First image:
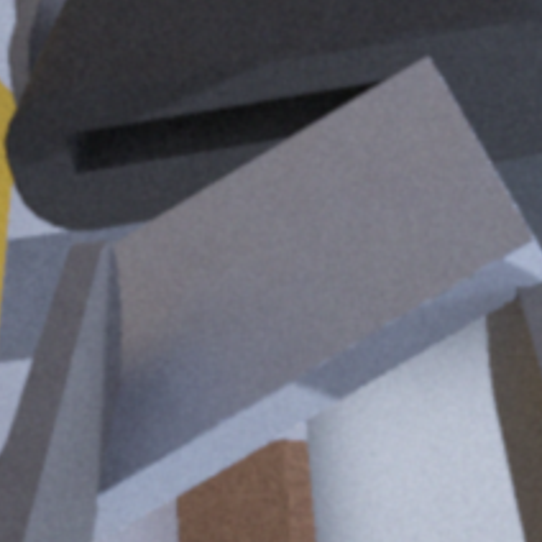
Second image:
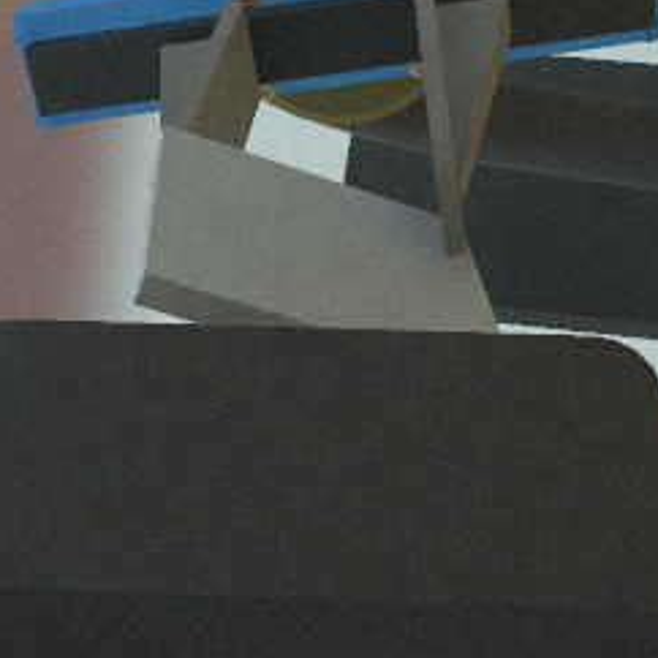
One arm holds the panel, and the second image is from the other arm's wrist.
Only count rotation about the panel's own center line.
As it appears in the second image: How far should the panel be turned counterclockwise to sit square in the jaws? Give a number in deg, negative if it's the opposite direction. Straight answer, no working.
30
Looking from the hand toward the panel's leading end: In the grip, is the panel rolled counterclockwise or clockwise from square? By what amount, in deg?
counterclockwise, 30°
